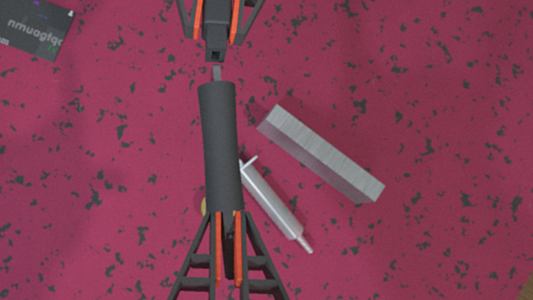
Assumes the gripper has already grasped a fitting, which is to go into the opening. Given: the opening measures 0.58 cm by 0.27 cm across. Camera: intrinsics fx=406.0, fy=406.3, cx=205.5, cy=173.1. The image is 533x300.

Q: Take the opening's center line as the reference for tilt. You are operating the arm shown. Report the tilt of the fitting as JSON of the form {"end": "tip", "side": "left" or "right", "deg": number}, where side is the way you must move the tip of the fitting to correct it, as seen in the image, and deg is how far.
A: {"end": "tip", "side": "right", "deg": 6}
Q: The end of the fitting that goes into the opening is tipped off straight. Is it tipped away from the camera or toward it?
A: toward
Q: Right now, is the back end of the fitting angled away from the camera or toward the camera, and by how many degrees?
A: Away from the camera, 7 degrees
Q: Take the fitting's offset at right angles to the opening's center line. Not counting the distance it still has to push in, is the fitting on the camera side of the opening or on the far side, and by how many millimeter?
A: On the far side, 2 mm.
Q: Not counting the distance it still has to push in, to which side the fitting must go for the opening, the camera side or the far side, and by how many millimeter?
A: To the camera side, 2 mm.
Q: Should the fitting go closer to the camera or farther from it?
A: Closer
